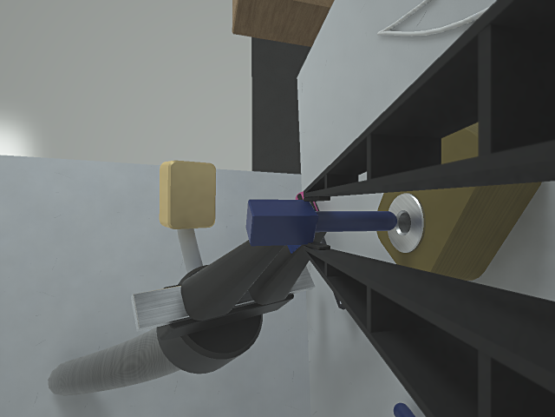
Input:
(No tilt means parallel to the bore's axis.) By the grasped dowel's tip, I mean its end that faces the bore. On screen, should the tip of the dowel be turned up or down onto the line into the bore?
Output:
down
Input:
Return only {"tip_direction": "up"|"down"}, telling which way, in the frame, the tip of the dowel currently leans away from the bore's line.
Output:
{"tip_direction": "up"}
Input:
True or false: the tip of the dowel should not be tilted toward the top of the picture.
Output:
True
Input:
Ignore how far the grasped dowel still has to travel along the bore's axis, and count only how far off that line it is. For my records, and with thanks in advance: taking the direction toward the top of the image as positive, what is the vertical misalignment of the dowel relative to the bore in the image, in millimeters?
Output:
+1 mm
